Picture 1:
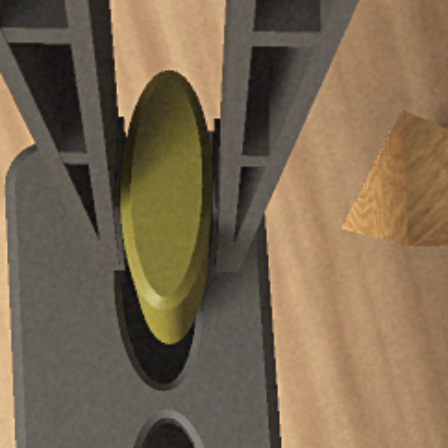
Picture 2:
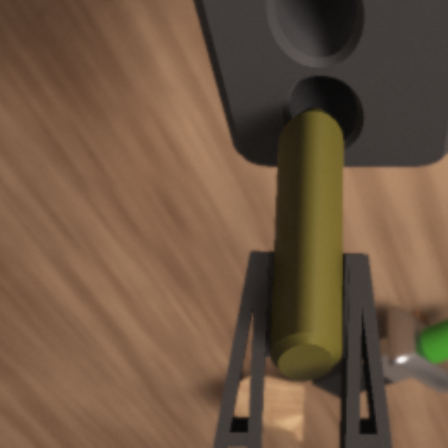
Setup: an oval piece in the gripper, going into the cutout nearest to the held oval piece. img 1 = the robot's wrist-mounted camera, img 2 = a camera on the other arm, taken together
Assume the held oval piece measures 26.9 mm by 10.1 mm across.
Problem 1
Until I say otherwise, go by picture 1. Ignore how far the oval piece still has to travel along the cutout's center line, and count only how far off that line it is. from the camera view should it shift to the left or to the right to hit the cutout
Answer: to the left
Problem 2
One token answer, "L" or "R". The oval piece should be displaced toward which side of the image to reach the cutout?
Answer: L
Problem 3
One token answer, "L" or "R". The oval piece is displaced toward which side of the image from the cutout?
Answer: R
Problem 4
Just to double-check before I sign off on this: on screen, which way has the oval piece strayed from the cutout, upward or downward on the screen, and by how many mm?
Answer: Upward, 5.1 mm
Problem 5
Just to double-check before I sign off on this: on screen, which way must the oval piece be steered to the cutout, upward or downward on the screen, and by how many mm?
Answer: Downward, 5.1 mm
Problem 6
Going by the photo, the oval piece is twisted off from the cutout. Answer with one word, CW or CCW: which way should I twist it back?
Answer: CCW
